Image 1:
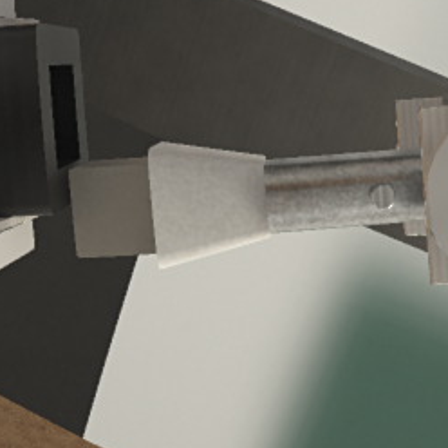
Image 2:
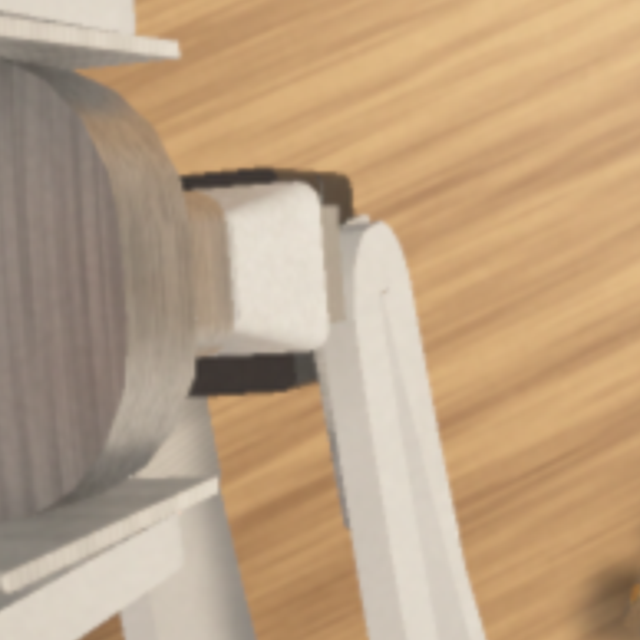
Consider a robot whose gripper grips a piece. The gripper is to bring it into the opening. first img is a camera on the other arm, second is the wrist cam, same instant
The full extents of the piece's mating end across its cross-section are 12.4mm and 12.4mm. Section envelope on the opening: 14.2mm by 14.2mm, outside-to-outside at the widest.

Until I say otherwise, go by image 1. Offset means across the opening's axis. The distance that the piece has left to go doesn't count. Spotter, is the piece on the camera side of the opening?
No

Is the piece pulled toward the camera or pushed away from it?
pushed

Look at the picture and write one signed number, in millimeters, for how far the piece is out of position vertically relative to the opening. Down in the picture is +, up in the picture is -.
+13.4 mm
